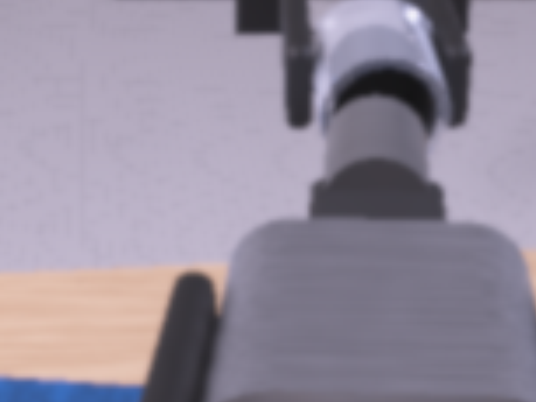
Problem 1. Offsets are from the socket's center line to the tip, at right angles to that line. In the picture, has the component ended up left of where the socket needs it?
Yes
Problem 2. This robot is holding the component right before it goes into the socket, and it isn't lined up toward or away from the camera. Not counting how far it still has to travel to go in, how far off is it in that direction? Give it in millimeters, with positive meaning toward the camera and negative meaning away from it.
+1.6 mm
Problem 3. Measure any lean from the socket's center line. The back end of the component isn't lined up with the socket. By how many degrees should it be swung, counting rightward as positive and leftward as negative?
+5°
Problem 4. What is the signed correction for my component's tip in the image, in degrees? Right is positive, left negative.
-5°
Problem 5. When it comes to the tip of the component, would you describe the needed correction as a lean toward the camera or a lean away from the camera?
Toward
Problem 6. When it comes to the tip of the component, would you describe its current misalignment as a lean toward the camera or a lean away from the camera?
Away
